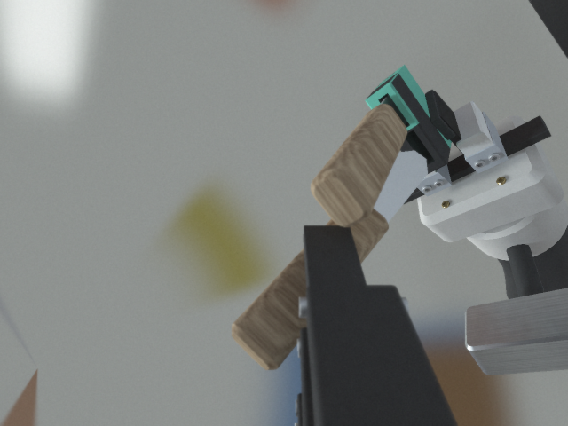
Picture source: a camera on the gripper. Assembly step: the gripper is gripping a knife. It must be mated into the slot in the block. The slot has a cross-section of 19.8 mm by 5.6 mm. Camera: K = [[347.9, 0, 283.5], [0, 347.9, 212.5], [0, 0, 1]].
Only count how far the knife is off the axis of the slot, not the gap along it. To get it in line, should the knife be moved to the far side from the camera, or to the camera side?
To the far side from the camera, 1.9 mm.
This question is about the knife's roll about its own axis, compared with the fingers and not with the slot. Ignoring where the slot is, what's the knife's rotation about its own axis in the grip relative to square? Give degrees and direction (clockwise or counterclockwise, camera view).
25° clockwise
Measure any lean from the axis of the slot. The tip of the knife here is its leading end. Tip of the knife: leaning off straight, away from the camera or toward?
Toward
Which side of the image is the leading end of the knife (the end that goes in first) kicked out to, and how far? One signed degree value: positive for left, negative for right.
-14°
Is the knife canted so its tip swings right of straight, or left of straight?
Right
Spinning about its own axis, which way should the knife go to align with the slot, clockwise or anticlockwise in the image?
It should go clockwise.
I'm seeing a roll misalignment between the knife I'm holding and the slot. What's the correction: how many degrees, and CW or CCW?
23° CW
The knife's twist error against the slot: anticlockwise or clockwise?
The twist error is anticlockwise.
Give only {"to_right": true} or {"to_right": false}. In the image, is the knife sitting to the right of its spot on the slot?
{"to_right": true}
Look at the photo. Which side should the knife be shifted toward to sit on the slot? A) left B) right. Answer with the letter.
A
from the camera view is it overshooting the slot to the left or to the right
to the right
